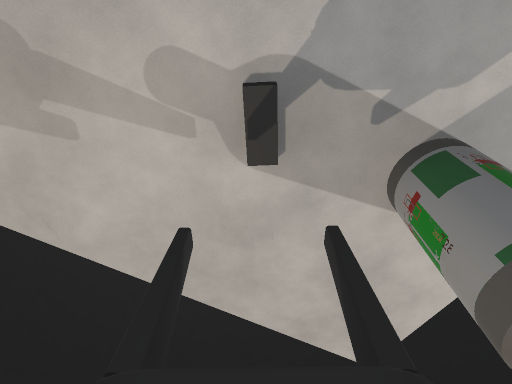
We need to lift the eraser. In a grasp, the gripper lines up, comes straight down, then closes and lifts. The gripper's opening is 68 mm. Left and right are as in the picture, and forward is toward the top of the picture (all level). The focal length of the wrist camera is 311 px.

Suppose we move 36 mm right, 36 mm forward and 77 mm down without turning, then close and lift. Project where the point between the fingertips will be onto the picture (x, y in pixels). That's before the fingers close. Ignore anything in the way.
(310, 122)

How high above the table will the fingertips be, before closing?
5 mm

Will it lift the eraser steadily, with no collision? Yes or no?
No

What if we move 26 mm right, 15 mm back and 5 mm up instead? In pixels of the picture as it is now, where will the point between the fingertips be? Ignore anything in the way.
(308, 263)

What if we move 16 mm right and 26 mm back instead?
(287, 273)

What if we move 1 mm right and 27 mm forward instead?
(261, 189)

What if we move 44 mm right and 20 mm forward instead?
(350, 202)
